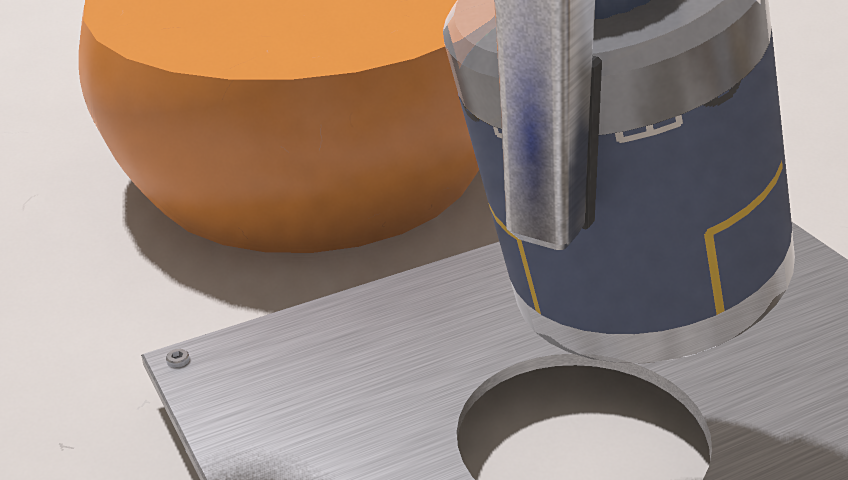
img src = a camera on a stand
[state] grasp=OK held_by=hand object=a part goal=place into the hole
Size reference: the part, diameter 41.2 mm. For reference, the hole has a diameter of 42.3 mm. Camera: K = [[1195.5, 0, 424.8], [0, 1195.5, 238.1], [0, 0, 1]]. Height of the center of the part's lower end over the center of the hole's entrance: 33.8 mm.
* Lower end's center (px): (652, 277)
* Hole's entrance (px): (582, 433)
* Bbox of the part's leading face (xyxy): [531, 203, 780, 362]
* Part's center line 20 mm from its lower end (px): (631, 168)
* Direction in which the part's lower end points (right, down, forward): [0.25, 0.79, 0.56]
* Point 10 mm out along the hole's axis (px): (585, 387)
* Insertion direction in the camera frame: [0.03, 0.83, 0.55]
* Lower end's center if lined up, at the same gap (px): (592, 267)
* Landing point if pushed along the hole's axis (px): (637, 444)
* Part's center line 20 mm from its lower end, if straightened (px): (663, 161)
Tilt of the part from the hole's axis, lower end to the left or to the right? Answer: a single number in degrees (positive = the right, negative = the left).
12
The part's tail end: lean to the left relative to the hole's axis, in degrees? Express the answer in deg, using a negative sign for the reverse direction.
12
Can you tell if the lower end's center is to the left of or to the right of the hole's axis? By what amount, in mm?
9.1 mm right
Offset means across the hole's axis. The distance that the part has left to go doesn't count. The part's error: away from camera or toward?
Toward the camera.
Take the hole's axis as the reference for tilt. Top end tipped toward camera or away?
toward
